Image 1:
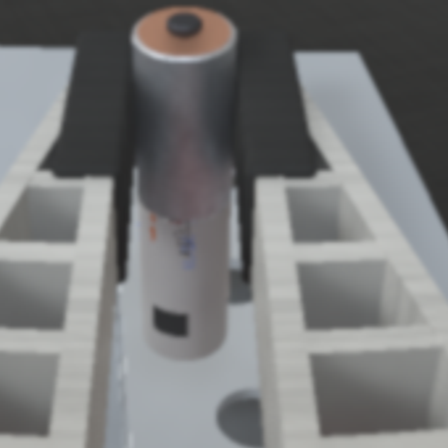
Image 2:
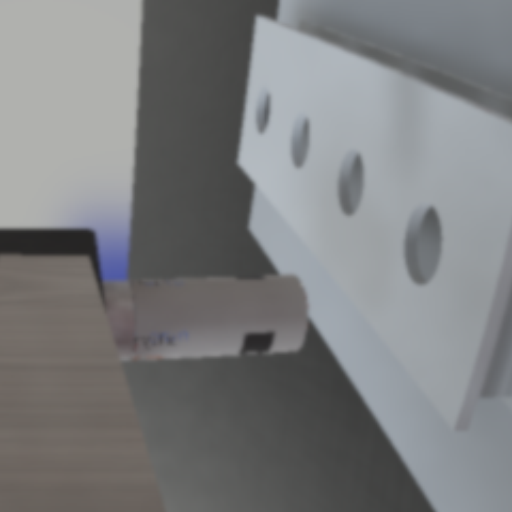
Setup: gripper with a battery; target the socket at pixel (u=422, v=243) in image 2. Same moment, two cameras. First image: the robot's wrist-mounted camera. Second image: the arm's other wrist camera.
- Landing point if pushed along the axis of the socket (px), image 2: [404, 314]
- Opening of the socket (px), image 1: [257, 418]
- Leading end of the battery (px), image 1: [184, 332]
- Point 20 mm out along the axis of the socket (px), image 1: [275, 313]
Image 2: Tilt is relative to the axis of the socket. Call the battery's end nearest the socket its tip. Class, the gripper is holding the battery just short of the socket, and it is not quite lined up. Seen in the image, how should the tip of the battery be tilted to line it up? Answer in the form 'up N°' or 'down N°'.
down 5°
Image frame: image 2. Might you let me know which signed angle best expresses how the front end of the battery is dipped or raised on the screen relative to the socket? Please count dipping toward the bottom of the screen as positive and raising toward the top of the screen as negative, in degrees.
-5°
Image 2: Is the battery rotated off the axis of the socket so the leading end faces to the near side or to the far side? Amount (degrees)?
Far side, 1°
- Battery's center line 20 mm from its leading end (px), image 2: [152, 319]
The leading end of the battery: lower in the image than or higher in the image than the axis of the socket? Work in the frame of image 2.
Lower
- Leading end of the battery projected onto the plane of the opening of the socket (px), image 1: [176, 418]
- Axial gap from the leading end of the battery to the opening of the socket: 17 mm
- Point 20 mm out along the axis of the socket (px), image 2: [288, 237]
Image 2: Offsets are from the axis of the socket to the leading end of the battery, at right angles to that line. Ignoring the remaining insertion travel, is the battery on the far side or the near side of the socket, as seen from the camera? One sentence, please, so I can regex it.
It is on the far side.
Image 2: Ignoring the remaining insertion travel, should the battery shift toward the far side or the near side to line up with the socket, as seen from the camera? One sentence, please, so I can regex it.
It should shift toward the near side.
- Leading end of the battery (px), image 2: [296, 312]
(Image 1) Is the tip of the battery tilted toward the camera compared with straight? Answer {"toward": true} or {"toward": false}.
{"toward": false}
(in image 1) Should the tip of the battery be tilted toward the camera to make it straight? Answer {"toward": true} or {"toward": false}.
{"toward": true}
